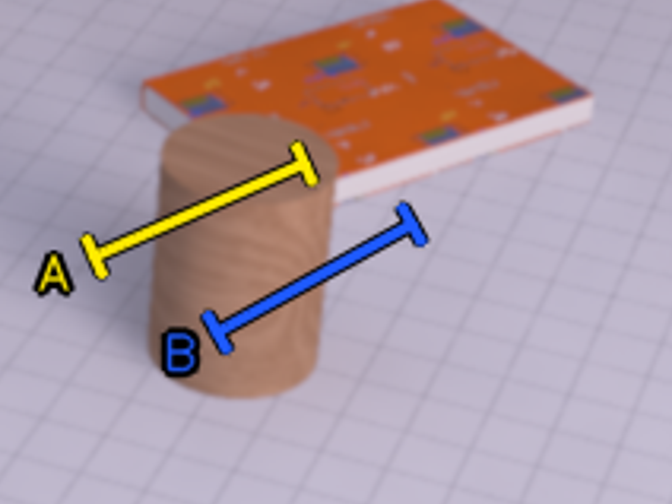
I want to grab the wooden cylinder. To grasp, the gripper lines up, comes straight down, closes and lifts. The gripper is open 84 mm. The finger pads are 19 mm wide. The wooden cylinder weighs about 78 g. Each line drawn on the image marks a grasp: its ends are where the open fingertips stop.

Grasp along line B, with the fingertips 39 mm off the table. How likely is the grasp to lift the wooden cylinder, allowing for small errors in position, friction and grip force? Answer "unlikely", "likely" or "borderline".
unlikely
